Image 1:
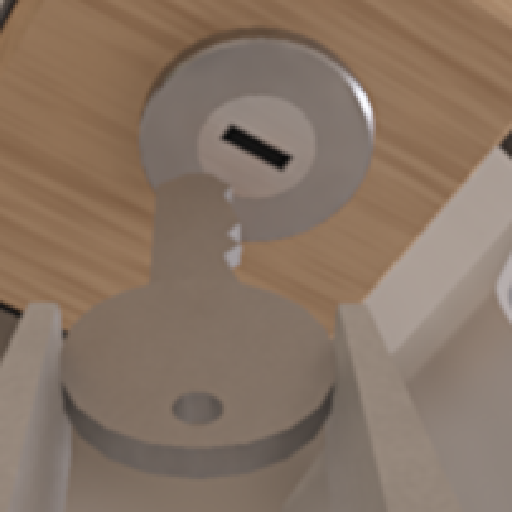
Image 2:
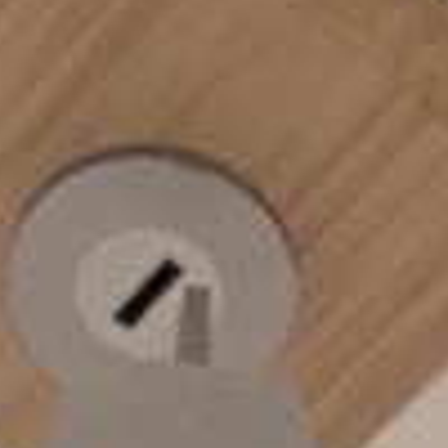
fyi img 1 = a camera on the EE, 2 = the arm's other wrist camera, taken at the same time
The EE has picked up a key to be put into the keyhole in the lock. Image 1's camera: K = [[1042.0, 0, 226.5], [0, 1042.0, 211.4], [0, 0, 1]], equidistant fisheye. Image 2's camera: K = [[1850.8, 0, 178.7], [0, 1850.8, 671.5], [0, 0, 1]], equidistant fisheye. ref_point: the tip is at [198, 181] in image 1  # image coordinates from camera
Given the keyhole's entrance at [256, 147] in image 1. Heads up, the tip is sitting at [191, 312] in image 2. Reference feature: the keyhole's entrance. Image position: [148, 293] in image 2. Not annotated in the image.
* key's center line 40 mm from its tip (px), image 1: [197, 420]
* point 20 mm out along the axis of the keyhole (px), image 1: [264, 239]
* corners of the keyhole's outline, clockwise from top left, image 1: [230, 122], [294, 156], [282, 172], [219, 138]
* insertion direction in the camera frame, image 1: [-0.02, -0.55, 0.83]
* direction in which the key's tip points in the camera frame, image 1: [-0.02, -0.49, 0.87]
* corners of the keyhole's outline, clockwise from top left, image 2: [166, 254], [188, 270], [130, 332], [109, 317]
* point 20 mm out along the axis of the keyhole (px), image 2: [125, 394]
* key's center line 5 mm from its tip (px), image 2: [190, 339]
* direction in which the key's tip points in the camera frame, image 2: [0.01, -0.65, 0.76]
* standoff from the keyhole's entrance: 16 mm
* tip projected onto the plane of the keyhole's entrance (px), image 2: [204, 237]
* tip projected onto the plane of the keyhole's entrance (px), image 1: [199, 114]
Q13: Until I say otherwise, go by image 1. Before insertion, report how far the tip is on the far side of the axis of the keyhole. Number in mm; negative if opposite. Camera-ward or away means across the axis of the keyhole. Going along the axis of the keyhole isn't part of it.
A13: -5
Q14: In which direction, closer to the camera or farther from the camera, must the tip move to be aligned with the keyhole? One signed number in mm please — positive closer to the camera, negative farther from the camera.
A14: -5
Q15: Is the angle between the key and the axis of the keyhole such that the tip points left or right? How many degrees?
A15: 0°
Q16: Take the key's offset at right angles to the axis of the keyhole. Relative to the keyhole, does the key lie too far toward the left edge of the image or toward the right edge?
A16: It lies too far toward the left edge.
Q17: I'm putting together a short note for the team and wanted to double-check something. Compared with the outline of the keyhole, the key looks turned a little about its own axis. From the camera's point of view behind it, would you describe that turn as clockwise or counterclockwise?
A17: Counterclockwise
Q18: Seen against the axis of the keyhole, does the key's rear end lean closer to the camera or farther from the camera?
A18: closer
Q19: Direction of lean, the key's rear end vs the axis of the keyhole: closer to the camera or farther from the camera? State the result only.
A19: closer
